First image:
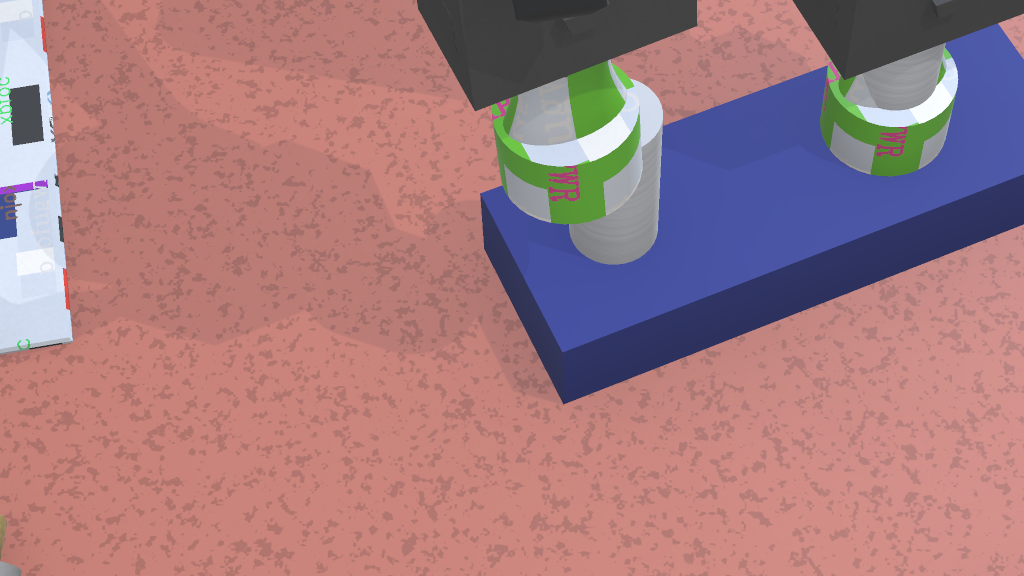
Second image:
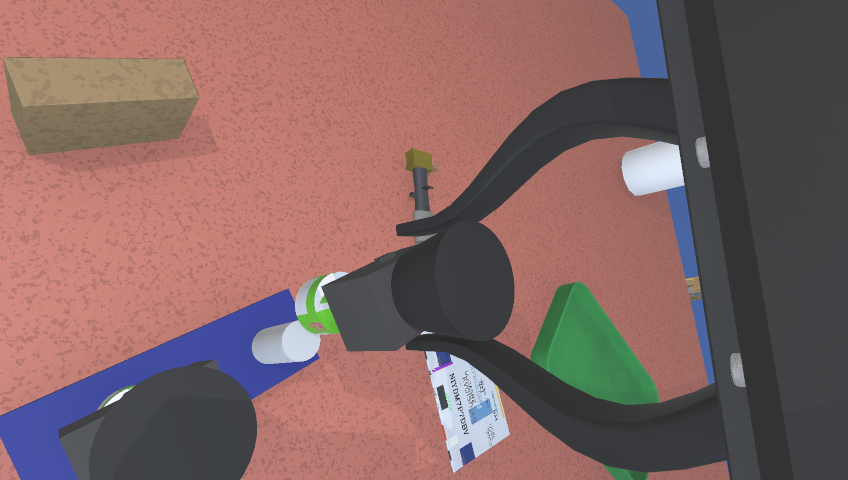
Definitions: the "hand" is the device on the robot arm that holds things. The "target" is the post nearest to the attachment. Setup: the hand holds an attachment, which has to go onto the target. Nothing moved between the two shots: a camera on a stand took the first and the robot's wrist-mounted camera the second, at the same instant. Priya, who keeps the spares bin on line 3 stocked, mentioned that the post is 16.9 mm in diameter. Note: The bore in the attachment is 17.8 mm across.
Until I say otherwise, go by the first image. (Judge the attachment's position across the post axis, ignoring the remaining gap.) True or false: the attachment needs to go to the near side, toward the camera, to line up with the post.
False
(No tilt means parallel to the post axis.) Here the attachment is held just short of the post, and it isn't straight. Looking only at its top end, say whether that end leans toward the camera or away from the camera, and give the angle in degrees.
Away from the camera, 3°
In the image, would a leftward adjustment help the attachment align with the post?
No
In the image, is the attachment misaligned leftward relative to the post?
Yes
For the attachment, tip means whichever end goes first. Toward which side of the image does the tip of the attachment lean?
Right
